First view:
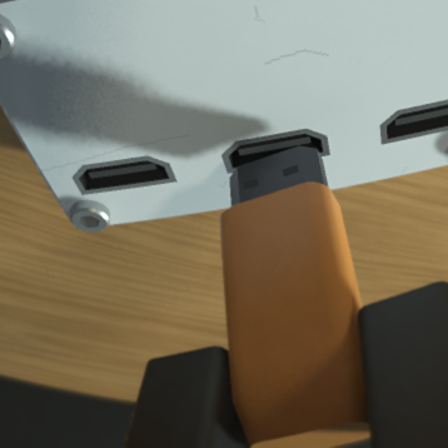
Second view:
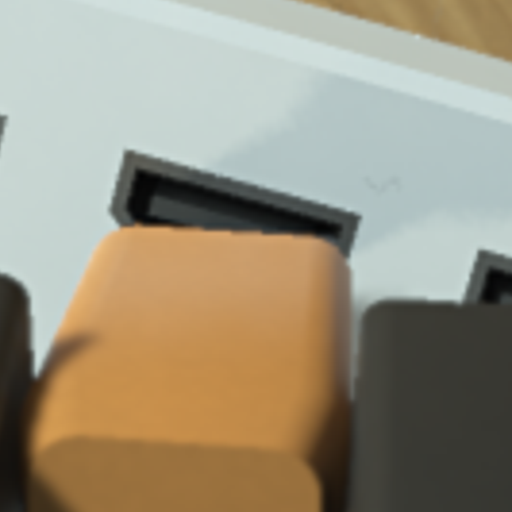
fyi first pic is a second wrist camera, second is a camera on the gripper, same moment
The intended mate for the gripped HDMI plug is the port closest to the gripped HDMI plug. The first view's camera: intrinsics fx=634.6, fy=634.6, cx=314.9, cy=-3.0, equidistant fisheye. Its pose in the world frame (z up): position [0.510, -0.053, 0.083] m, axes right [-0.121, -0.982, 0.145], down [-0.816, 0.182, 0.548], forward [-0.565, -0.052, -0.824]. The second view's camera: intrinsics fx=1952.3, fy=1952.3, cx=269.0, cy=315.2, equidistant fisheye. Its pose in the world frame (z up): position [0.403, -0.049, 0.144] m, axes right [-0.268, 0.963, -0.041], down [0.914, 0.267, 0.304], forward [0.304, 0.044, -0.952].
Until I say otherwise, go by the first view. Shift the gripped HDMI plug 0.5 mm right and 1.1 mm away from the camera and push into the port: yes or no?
No. Roll the gripped HDMI plug 12° clockwise, as seen from its tail end. Then make that move, and push it straight in.
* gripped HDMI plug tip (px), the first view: (273, 164)
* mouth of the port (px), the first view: (275, 150)
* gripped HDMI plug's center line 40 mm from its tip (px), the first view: (311, 423)
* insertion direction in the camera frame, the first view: [-0.15, -0.55, 0.82]
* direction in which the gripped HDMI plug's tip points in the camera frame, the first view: [-0.15, -0.55, 0.82]
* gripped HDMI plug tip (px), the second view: (228, 263)
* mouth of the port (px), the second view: (230, 230)
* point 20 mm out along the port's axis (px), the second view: (209, 321)
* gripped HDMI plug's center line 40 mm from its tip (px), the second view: (176, 503)
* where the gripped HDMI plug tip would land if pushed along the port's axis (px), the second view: (232, 247)
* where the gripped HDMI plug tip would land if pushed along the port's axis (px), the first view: (270, 145)
